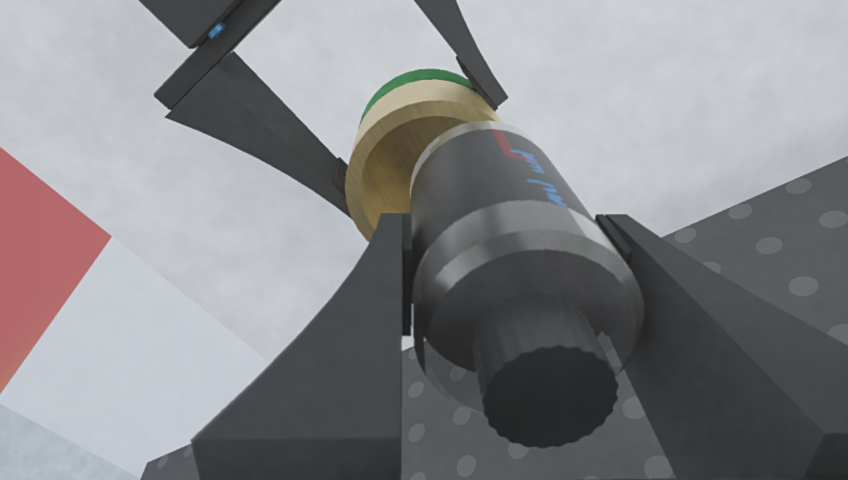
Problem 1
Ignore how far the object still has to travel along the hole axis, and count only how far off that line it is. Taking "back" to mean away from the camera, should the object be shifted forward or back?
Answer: back
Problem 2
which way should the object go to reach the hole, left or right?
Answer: left
